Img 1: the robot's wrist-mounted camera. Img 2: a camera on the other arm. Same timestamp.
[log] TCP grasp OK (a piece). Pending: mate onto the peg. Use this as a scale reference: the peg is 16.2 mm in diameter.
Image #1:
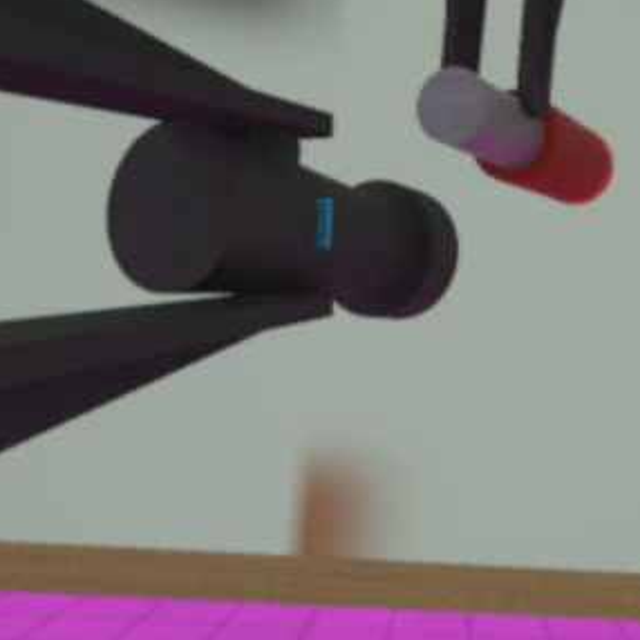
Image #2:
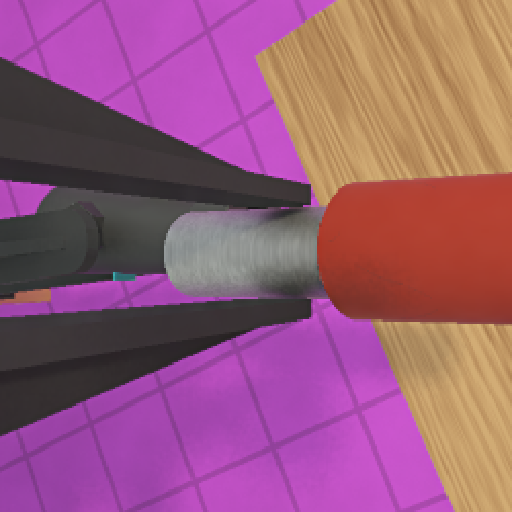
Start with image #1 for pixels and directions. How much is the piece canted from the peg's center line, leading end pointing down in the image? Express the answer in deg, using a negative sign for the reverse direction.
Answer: 3
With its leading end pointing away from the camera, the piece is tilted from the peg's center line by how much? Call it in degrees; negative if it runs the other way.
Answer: -5
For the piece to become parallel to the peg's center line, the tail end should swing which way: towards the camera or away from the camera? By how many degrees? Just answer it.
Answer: Towards, 5°
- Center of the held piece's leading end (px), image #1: (401, 253)
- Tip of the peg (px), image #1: (451, 105)
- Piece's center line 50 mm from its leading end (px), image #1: (213, 214)
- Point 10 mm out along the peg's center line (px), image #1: (430, 94)
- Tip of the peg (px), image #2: (197, 254)
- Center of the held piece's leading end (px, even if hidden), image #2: (255, 241)
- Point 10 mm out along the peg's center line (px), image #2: (159, 255)
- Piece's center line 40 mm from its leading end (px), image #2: (125, 232)
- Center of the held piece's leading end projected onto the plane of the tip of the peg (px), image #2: (301, 239)
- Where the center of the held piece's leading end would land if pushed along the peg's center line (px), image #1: (431, 256)
